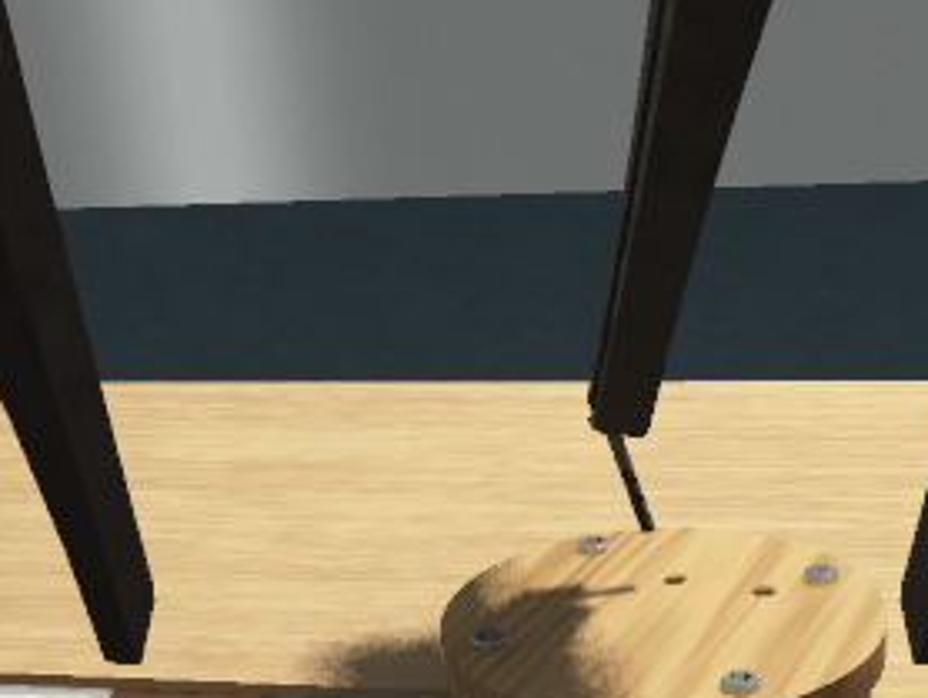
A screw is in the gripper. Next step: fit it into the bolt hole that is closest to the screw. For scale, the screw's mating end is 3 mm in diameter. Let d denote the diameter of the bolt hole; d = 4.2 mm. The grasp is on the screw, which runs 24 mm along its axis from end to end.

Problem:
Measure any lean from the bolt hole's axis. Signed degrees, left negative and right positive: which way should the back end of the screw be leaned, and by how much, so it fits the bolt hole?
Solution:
+17°
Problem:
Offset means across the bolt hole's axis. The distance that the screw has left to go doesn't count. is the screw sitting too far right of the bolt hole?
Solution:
no
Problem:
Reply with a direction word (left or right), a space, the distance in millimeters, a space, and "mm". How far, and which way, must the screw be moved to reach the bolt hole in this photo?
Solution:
right 4 mm
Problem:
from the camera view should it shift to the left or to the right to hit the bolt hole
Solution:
to the right
